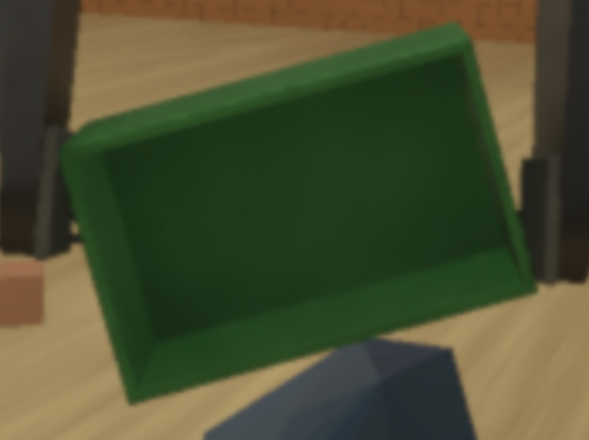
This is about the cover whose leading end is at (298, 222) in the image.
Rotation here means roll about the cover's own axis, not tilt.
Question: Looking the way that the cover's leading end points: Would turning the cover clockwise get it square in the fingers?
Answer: no
